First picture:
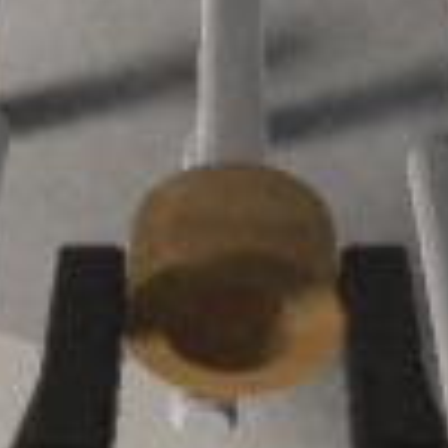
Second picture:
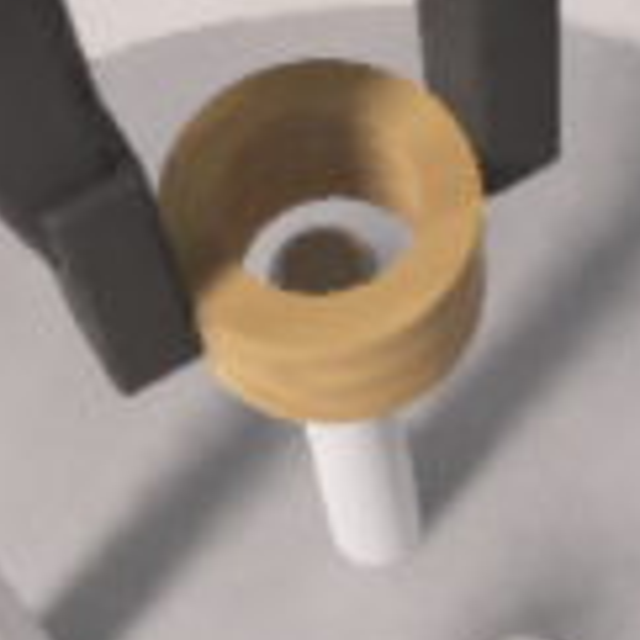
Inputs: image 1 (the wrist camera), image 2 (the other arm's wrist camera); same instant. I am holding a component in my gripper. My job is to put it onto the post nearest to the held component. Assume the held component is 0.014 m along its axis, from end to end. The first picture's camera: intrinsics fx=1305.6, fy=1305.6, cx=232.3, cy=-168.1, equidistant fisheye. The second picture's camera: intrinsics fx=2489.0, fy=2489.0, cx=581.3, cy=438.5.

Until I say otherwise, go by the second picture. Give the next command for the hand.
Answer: It's lined up and straight, so guide it straight on.
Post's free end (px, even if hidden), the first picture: [232, 222]
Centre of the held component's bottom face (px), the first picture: [232, 236]
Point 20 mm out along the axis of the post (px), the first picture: [232, 356]
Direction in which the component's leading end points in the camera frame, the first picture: [0.00, -0.44, 0.90]
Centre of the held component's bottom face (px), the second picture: [335, 285]
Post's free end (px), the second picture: [322, 267]
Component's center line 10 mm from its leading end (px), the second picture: [323, 227]
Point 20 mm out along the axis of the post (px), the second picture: [295, 141]
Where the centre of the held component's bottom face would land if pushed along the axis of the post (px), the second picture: [335, 287]
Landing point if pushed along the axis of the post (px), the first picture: [232, 235]
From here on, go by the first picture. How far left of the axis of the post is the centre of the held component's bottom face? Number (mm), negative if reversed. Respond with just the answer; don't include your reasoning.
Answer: 0.0
